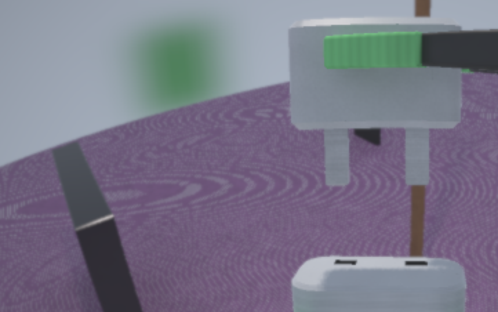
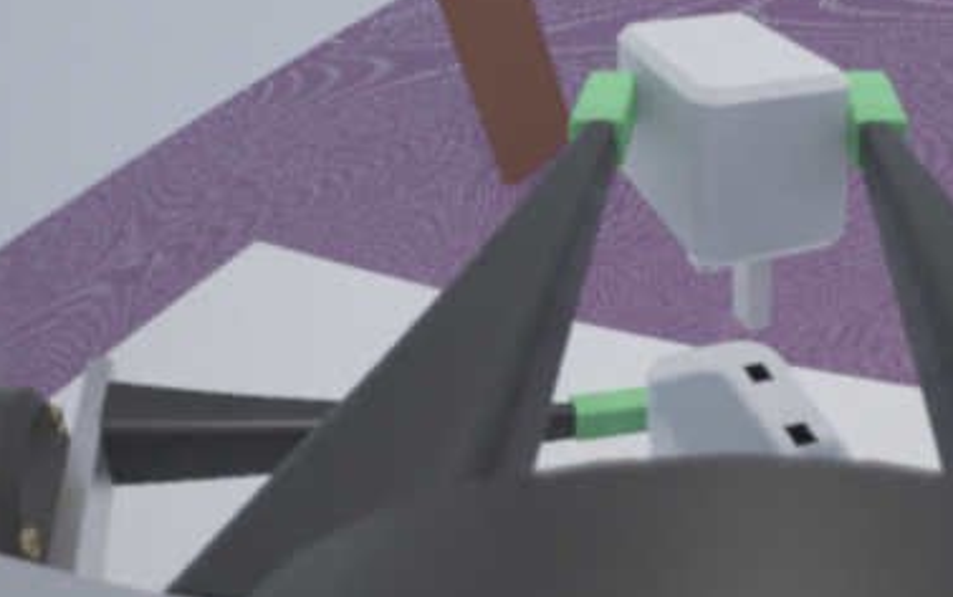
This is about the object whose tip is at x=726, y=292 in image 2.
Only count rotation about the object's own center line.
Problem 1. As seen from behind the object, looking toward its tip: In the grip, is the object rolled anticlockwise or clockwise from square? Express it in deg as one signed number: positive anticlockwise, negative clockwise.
23

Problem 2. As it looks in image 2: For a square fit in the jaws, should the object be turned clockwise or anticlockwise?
Clockwise
